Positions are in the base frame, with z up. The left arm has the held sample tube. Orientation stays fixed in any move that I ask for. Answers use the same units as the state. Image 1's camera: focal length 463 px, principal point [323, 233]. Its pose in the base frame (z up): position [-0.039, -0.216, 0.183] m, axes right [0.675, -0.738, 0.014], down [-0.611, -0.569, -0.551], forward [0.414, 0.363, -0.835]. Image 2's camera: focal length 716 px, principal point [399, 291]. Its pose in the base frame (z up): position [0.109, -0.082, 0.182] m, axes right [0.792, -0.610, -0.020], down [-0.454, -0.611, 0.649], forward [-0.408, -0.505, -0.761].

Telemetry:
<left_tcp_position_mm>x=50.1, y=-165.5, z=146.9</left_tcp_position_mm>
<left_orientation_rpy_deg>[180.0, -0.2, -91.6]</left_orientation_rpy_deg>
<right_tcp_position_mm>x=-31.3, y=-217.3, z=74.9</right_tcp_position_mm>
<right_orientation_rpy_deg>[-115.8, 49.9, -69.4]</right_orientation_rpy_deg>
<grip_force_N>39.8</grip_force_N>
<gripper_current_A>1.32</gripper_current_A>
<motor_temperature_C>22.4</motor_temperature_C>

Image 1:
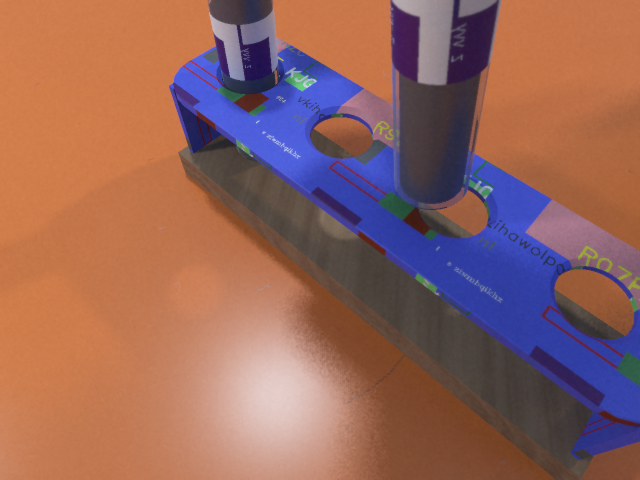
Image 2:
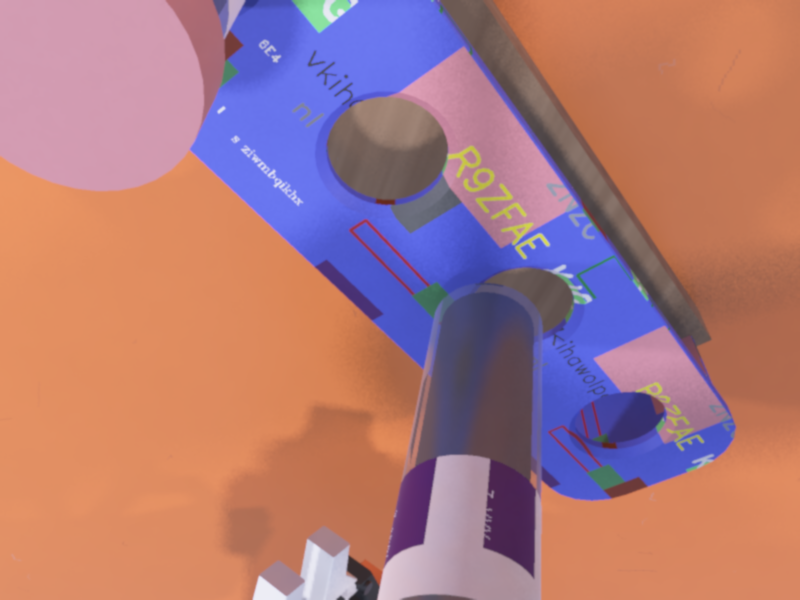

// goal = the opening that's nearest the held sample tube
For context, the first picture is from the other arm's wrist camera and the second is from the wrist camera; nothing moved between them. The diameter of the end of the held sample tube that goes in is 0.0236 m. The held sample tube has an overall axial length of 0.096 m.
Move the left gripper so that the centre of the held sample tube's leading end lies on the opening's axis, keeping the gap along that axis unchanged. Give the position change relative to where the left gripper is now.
x=4.6, y=-8.8, z=0.0
